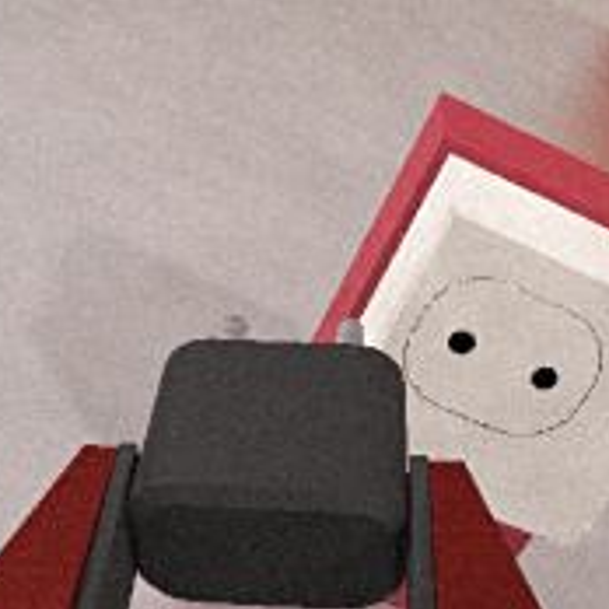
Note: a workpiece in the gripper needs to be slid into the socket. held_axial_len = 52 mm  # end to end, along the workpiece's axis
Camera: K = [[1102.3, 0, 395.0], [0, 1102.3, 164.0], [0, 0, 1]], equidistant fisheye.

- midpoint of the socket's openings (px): (503, 360)
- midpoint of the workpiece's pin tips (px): (292, 326)
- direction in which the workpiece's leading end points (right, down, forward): [-0.01, -0.45, 0.89]
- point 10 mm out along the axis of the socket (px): (506, 386)
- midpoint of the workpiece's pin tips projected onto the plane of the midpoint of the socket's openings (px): (313, 240)
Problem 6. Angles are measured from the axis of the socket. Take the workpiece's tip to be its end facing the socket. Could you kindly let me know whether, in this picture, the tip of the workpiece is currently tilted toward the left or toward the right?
The tip is tilted toward the left.
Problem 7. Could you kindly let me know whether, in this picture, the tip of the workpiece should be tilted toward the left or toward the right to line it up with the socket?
The tip should be tilted toward the right.
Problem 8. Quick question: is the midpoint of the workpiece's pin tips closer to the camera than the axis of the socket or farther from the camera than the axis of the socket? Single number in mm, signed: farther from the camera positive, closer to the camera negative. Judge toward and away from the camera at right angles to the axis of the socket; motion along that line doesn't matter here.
-25.0
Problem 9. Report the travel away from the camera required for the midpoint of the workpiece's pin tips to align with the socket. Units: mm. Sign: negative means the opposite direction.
25.0
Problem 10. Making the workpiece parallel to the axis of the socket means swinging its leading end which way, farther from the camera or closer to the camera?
farther
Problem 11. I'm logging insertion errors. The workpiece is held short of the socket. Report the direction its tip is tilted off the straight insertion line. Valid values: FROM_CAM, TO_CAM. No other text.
TO_CAM
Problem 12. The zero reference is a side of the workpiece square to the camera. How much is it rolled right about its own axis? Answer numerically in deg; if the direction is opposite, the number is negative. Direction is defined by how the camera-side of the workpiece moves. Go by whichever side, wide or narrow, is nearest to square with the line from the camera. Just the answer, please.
-6
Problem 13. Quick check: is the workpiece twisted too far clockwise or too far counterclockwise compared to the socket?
counterclockwise
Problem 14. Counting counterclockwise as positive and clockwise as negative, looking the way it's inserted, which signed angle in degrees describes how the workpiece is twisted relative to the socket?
24°
